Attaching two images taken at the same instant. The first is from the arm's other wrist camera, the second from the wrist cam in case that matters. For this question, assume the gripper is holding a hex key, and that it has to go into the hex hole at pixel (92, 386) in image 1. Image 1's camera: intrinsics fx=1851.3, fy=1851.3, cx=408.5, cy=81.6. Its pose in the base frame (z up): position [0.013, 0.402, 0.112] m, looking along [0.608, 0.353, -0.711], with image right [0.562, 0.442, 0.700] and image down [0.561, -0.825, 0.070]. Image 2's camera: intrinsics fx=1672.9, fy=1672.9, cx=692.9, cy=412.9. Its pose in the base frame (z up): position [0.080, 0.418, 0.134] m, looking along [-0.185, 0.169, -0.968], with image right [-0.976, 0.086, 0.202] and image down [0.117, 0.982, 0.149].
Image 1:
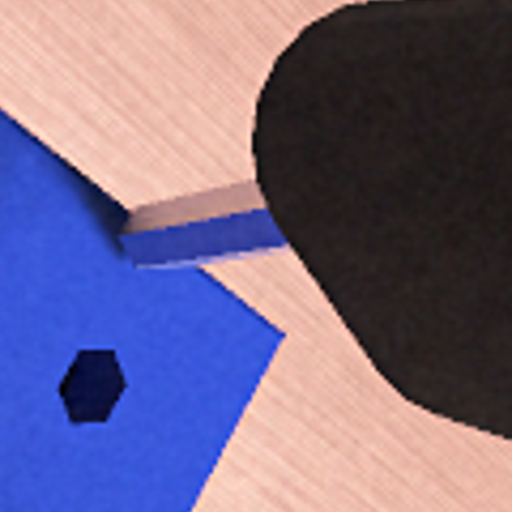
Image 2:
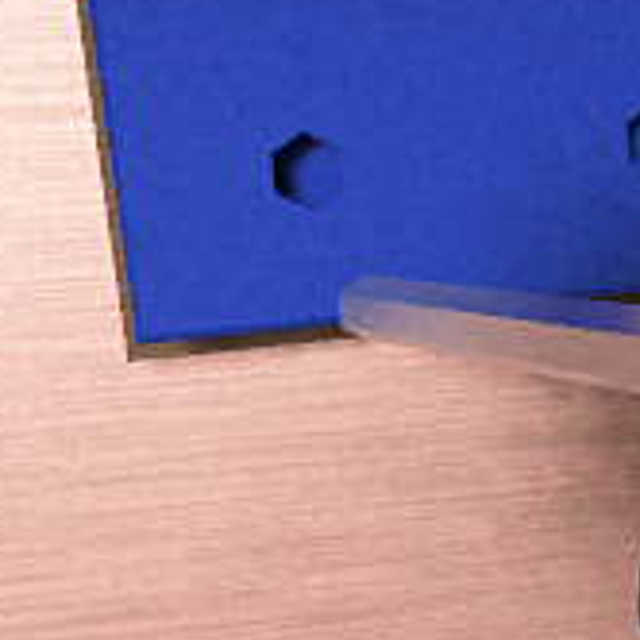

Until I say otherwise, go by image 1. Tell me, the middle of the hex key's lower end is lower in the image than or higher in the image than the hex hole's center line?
Higher
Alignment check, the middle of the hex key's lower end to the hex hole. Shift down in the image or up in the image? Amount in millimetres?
Down, 9.8 mm
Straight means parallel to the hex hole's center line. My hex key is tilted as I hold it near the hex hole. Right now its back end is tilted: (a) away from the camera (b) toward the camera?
b
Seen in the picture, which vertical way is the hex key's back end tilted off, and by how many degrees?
Up, 6.4°
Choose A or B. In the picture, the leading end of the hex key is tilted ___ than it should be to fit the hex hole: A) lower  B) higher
A
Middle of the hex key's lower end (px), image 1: (150, 238)
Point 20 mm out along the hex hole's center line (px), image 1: (304, 455)
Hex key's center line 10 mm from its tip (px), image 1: (209, 227)
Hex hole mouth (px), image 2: (307, 170)
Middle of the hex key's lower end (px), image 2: (365, 307)
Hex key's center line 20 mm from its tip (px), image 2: (491, 326)
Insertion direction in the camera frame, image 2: [-0.20, -0.15, 0.97]
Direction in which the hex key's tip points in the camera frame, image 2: [-0.53, -0.11, 0.84]
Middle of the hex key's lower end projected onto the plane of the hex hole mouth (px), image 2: (365, 305)
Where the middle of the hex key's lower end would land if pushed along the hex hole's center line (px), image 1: (138, 235)
